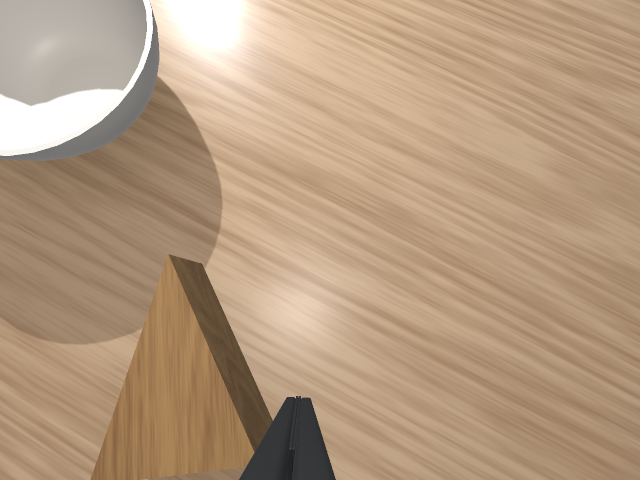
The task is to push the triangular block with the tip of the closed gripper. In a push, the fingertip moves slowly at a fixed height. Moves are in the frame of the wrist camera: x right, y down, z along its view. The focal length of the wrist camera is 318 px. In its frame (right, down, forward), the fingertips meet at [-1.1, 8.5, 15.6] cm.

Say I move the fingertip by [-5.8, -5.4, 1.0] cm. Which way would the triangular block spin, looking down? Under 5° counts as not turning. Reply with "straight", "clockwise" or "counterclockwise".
counterclockwise
